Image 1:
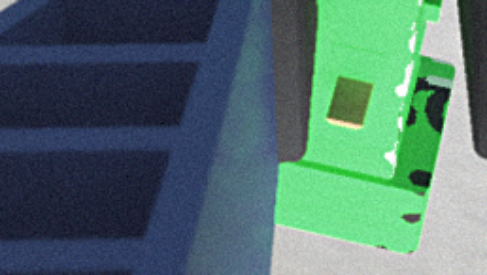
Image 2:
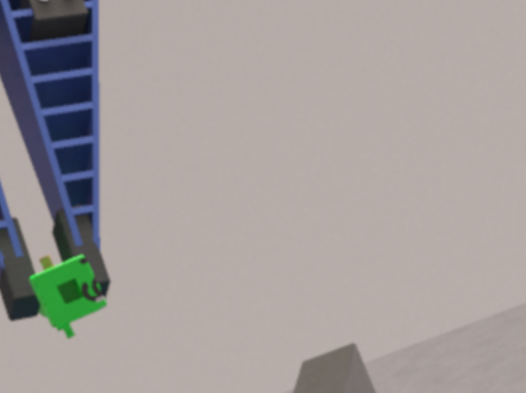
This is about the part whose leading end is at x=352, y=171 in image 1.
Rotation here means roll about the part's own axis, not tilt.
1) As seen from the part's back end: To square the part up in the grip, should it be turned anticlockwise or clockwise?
anticlockwise
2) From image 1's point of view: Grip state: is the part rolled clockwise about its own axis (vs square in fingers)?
yes
